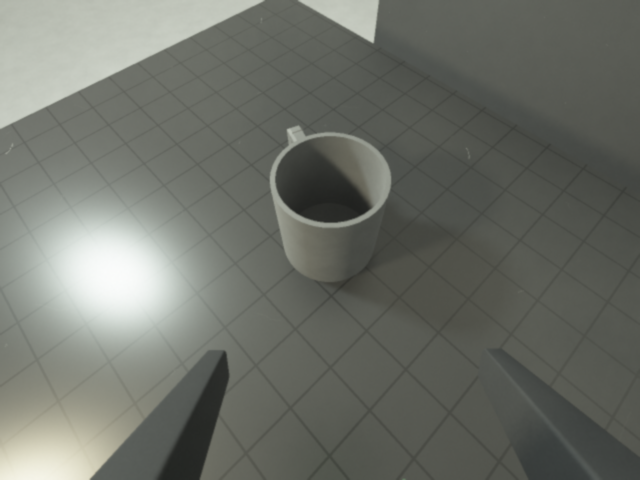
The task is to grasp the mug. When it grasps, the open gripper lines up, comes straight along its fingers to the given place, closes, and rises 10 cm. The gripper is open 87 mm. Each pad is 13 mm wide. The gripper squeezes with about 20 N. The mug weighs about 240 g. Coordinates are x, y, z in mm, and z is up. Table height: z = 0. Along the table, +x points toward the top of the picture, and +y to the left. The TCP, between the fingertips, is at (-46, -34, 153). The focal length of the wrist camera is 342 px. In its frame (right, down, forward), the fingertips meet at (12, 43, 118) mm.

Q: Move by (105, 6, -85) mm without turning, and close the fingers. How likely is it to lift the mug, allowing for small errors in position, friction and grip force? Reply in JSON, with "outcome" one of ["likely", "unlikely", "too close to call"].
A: {"outcome": "too close to call"}

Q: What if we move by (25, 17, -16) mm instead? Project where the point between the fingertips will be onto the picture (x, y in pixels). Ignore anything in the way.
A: (306, 308)

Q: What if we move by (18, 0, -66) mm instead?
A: (343, 349)
